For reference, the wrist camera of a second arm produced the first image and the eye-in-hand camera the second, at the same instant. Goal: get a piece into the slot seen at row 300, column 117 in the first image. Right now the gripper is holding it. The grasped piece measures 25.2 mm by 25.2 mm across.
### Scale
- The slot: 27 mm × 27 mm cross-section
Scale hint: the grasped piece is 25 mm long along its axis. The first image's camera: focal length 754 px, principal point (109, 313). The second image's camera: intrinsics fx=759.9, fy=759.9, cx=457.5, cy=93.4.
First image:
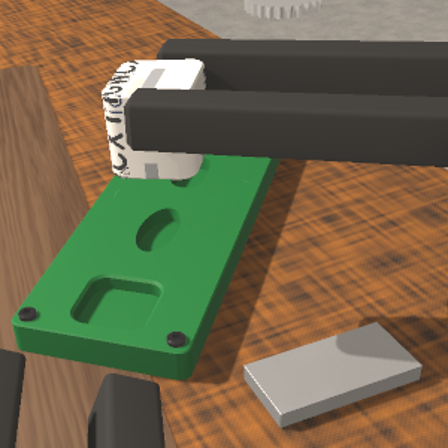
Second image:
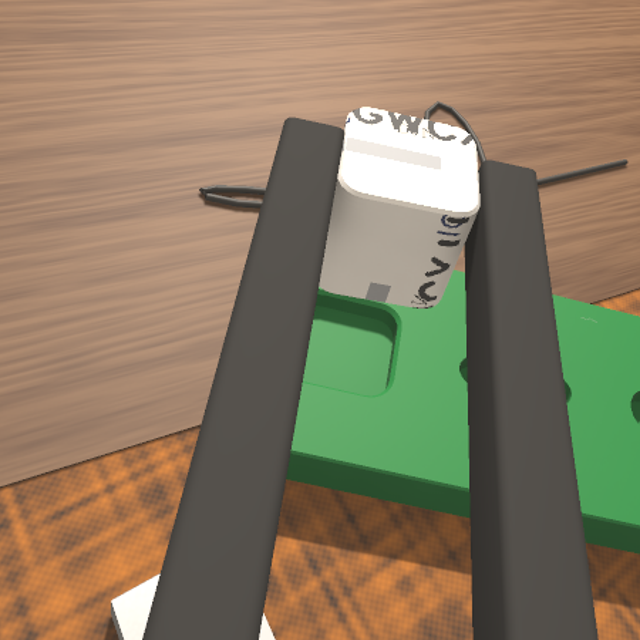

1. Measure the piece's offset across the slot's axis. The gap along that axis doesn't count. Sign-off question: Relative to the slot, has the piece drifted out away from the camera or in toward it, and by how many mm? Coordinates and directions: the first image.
In toward the camera, 9 mm
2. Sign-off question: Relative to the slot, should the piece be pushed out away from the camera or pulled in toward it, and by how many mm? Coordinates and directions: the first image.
Out away from the camera, 9 mm
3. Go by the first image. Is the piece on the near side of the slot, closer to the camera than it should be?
Yes
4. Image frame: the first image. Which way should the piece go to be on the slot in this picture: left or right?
left
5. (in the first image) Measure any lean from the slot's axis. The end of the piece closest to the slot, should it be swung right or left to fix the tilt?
It should be swung left.
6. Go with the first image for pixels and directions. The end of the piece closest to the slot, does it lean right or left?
It leans right.
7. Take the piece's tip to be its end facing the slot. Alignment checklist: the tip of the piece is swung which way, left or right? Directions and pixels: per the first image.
right
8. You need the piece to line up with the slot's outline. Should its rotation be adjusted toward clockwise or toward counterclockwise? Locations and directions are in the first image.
It should be adjusted toward clockwise.
